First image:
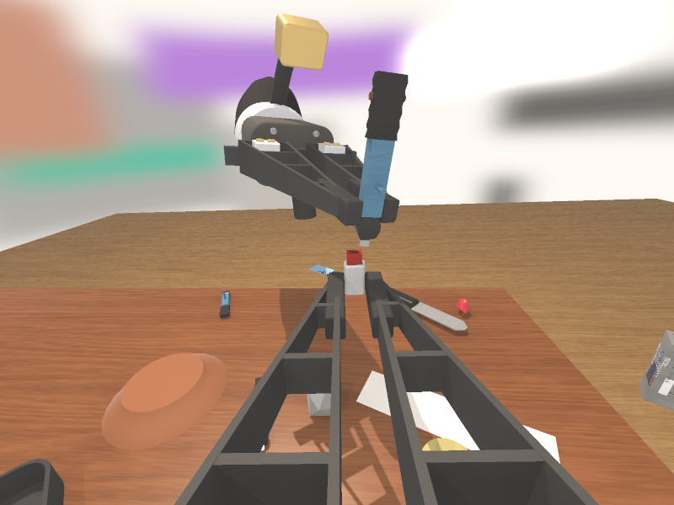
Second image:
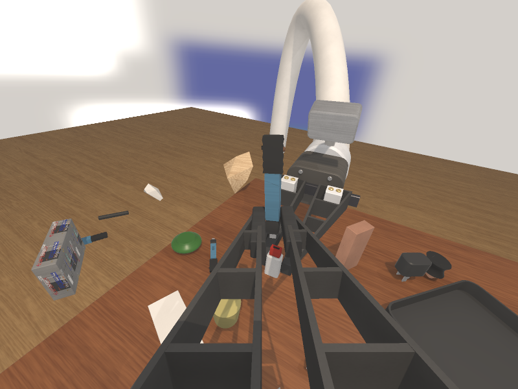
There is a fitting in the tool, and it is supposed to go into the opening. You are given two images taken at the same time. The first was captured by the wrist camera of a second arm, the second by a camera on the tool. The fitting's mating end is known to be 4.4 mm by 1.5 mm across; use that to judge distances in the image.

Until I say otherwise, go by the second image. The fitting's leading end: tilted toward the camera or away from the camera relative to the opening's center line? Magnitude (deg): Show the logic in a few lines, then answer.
Leading end at (272, 237)
50 mm back along its center line: (273, 168)
If it were straight, that would be at (283, 170)
The difference has a component of 0.7 px away from the camera
At about 0.56 px/mm, that's 0.7 / 0.56 = 1.2 mm
Its rear end leans asin(1.2 / 50) = 1° that way, so its leading end points toward the camera
Final answer: 1° toward

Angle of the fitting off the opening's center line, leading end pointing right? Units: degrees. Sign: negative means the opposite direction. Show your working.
Leading end at (272, 237)
50 mm back along its center line: (273, 168)
If it were straight, that would be at (283, 170)
The difference has a component of 10.6 px left
At about 1.67 px/mm, that's 10.6 / 1.67 = 6.3 mm
Its rear end leans asin(6.3 / 50) = 7° that way, so its leading end points right
Final answer: +7

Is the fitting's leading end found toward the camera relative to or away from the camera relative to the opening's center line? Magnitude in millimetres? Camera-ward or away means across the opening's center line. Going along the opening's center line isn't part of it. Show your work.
The second image: leading end at (272, 237), opening at (276, 247)
The first image: leading end at (363, 245), opening at (354, 252)
Let g be the gap along the axis, d the offset away from the second image's camera, and s the offset to the right in the second image
s ≈ -3.5 mm
In the second image it looks 6.4 mm out along the axis: 0.77 g + 0.64 d + 0.01 s = 6.4
In the first image it looks 3.0 mm out along the axis: 0.88 g - 0.45 d - 0.14 s = 3.0
Solving: g = 4.9 mm, d = 4.1 mm
Final answer: 4.1 mm away
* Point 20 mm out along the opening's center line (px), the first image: (354, 213)
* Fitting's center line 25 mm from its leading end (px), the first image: (371, 194)
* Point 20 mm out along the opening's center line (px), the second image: (280, 223)
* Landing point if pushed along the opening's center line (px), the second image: (272, 243)
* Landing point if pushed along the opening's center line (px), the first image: (363, 254)

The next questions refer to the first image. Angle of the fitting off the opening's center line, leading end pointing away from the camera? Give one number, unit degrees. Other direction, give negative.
-1
